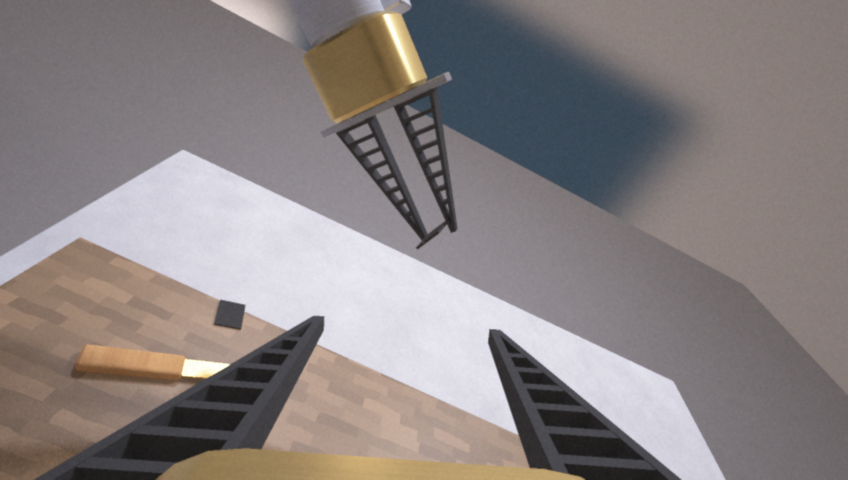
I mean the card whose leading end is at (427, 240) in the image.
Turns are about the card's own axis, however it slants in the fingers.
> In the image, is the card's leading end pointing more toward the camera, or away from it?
toward
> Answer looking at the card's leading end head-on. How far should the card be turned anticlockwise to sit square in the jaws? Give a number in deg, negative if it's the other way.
-18
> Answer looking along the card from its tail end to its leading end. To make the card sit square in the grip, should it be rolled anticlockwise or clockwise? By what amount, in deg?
18° anticlockwise
